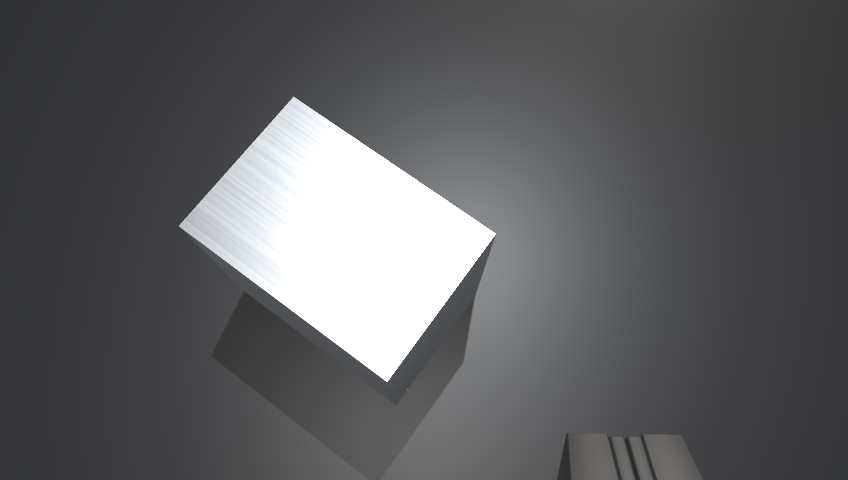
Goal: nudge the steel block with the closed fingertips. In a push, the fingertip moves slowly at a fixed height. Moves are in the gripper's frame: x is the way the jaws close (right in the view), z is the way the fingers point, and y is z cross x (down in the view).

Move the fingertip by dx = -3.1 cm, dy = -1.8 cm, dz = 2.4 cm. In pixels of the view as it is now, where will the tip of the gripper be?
[422, 275]

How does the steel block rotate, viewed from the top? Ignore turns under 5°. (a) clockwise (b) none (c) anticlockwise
c
